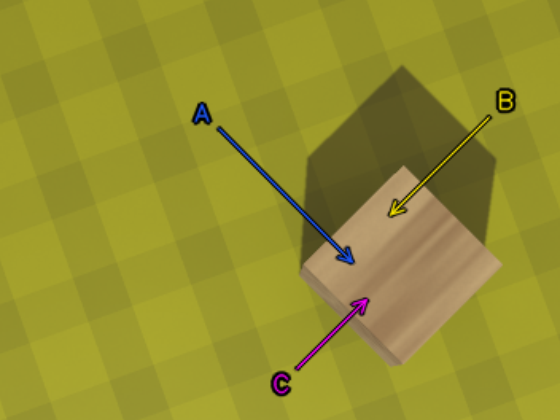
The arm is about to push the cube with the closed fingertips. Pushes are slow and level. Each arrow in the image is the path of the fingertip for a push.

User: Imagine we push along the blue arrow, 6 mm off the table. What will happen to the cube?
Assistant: It slides, and turns counterclockwise by about 25° (seen from above).
